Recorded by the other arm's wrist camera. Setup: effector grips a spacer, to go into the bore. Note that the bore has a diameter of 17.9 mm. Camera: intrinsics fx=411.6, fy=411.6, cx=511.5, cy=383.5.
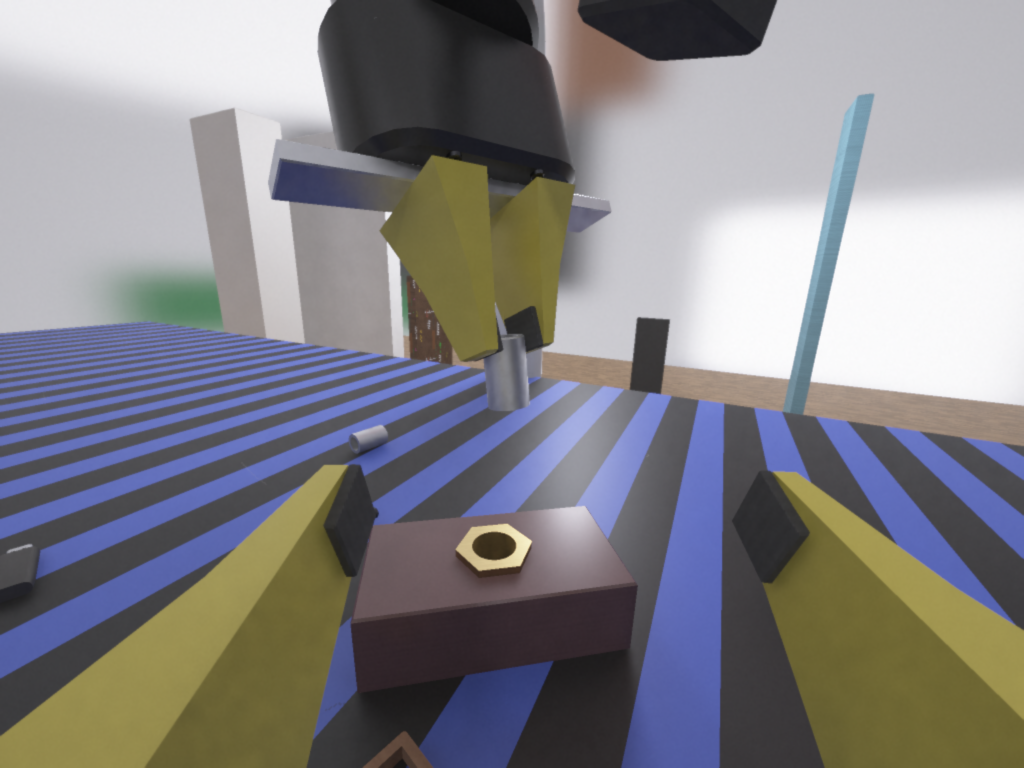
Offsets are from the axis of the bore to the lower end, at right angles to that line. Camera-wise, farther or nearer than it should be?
Farther
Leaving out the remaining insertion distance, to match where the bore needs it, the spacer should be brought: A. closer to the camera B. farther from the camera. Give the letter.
A
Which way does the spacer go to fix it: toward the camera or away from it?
Toward the camera, 4.1 mm.
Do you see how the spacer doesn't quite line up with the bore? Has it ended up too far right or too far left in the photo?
It's ended up too far right.
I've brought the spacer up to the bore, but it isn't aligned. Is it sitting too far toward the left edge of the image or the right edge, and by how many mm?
The right edge, 4.8 mm
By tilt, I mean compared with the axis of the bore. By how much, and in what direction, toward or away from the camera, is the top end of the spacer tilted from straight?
3.6° away from the camera
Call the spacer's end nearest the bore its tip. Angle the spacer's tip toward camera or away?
away
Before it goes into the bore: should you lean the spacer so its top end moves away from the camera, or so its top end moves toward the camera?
toward
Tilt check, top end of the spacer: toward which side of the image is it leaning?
Left
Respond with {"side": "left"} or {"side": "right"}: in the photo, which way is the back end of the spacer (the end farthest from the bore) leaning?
{"side": "left"}
